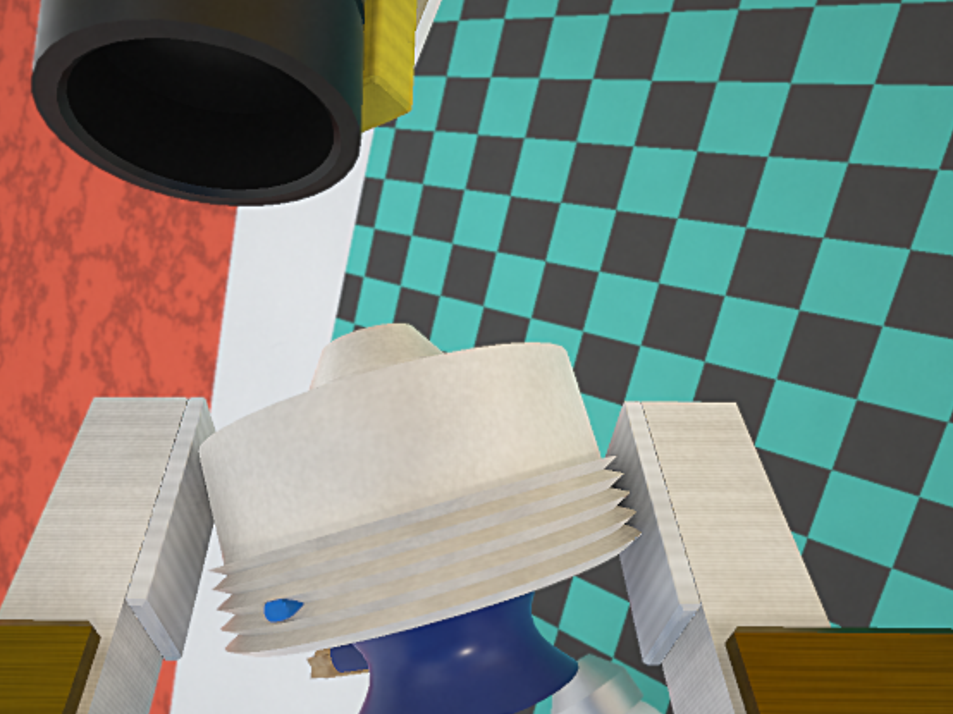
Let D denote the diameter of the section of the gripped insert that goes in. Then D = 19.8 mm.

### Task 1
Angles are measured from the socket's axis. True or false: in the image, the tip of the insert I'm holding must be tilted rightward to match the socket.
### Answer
True

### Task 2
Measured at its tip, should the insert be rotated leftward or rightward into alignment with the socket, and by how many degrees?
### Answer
Rightward, 16°

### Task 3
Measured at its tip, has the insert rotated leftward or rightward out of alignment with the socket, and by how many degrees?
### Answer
Leftward, 16°

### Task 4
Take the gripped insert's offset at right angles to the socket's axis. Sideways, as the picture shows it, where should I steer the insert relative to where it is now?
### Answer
Further left

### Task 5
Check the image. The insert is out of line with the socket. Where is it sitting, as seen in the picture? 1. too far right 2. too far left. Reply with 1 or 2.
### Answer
1

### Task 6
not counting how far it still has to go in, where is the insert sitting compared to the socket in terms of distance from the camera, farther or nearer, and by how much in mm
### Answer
farther, 29.7 mm

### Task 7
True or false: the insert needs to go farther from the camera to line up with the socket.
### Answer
False
